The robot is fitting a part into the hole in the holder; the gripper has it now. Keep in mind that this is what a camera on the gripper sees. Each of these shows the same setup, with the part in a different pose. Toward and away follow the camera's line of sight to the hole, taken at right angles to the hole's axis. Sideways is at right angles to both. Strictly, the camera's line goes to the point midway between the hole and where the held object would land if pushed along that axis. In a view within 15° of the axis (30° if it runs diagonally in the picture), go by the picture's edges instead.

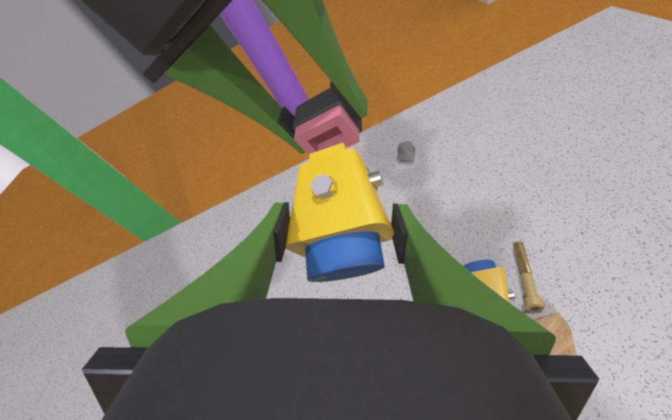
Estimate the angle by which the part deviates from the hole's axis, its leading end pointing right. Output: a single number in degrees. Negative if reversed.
-8

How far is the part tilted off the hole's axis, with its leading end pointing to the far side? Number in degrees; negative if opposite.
-12

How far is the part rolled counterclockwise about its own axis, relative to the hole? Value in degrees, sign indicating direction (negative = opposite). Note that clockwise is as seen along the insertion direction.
-10

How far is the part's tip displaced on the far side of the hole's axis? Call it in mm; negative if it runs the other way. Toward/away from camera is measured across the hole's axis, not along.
-3.7

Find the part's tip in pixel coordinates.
(329, 152)

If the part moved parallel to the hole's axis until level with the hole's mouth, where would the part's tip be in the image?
(330, 134)

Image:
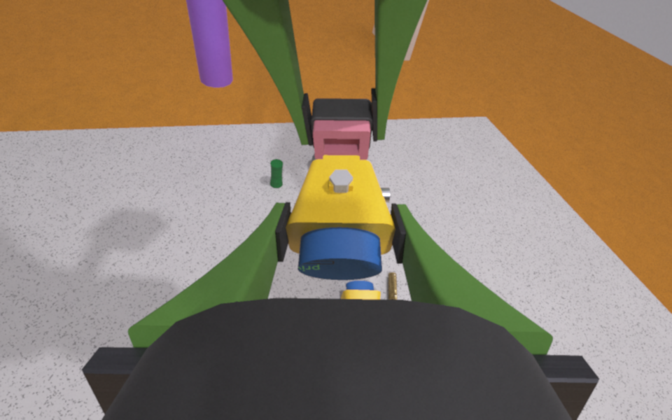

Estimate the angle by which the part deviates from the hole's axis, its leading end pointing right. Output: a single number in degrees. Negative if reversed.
0

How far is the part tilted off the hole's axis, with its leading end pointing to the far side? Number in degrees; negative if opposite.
0

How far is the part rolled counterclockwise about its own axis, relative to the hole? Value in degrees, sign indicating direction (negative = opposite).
0

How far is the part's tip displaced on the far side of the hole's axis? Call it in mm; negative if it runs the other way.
0.0

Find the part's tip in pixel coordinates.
(341, 161)

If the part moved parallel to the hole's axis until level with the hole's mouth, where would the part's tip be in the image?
(341, 146)

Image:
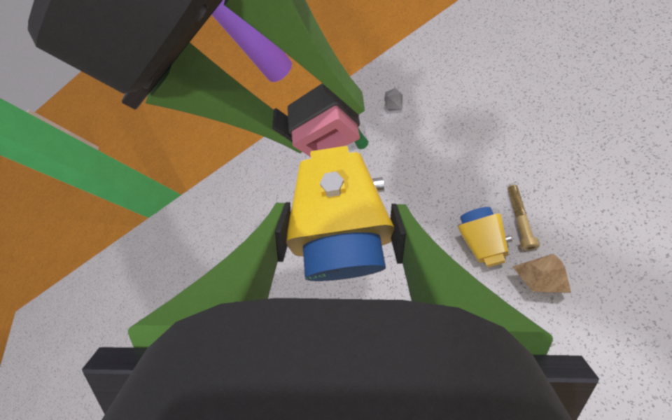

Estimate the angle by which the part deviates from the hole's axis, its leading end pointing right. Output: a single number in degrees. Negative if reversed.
0

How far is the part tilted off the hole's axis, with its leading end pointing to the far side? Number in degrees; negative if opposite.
0

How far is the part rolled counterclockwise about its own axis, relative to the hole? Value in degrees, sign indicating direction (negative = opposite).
-29

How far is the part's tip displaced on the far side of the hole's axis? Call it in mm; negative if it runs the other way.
-2.2

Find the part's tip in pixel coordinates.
(329, 153)

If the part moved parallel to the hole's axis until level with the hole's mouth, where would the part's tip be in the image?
(328, 138)

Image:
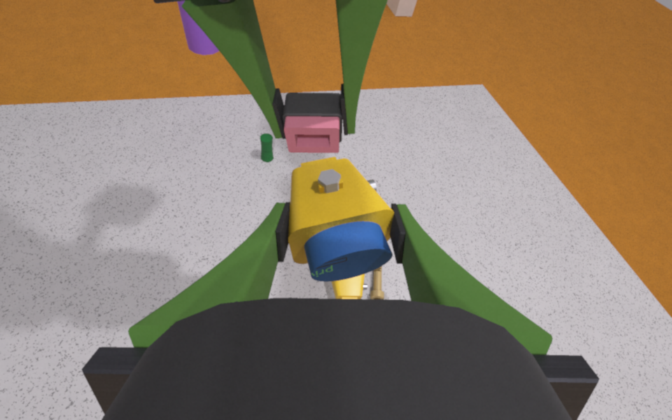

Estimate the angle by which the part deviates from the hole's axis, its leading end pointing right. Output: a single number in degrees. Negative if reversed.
-15

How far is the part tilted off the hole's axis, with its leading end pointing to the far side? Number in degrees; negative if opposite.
12

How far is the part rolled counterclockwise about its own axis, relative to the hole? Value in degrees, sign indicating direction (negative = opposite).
0

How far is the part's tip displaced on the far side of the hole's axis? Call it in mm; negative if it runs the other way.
-3.6

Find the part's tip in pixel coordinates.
(318, 166)

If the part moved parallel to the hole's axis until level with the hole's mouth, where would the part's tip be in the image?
(320, 136)

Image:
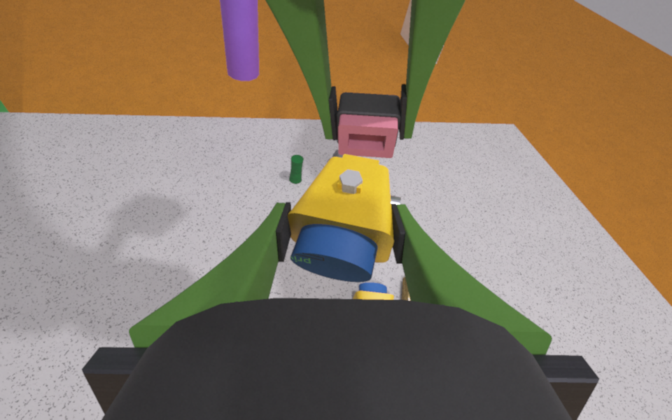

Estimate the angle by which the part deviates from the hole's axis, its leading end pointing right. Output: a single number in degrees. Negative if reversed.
9

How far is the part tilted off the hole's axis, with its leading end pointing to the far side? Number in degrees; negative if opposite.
0

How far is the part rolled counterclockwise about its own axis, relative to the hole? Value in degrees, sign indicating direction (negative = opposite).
0

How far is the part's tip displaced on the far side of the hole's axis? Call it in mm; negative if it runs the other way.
4.4

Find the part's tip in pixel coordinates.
(361, 163)

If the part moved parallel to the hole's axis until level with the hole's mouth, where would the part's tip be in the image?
(362, 148)

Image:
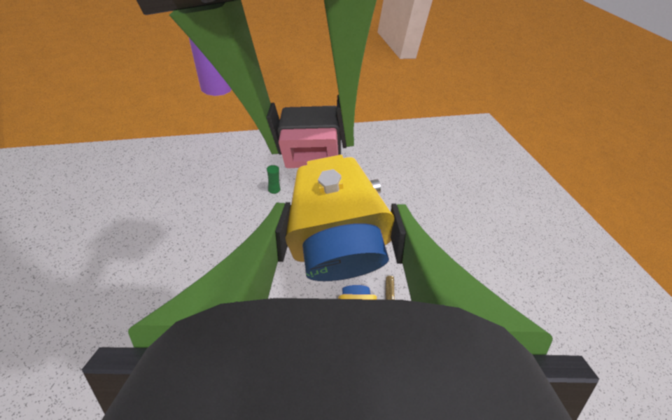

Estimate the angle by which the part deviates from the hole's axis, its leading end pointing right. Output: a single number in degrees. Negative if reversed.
-10

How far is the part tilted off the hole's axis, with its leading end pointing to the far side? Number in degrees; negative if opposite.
3

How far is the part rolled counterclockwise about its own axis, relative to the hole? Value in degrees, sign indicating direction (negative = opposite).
3

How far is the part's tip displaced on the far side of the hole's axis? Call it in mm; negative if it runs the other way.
-1.3

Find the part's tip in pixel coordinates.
(325, 164)

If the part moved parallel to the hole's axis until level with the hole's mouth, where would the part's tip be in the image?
(326, 153)

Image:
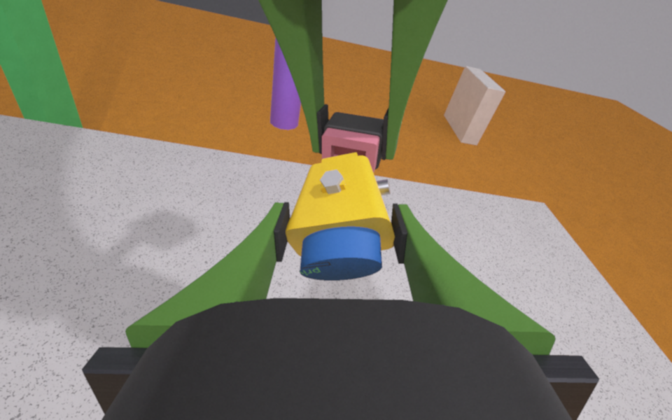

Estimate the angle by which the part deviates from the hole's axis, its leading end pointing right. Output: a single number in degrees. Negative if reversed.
-18

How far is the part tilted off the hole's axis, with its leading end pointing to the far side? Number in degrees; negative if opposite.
-6

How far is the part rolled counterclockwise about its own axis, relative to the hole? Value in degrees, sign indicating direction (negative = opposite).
16

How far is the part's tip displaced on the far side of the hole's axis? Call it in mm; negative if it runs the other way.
-1.8

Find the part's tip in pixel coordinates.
(341, 161)

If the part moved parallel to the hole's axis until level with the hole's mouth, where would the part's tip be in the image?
(346, 152)

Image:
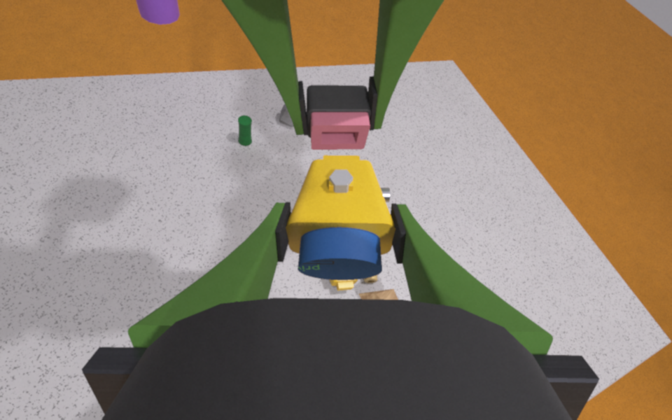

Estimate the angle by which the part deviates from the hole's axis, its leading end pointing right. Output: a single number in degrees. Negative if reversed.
5

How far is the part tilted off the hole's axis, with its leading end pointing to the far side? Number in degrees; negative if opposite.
12

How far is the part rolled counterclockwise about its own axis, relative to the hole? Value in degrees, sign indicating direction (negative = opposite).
5

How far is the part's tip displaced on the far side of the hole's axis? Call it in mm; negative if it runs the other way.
1.8

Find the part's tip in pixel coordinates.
(341, 161)

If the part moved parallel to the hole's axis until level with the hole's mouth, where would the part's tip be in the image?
(339, 140)
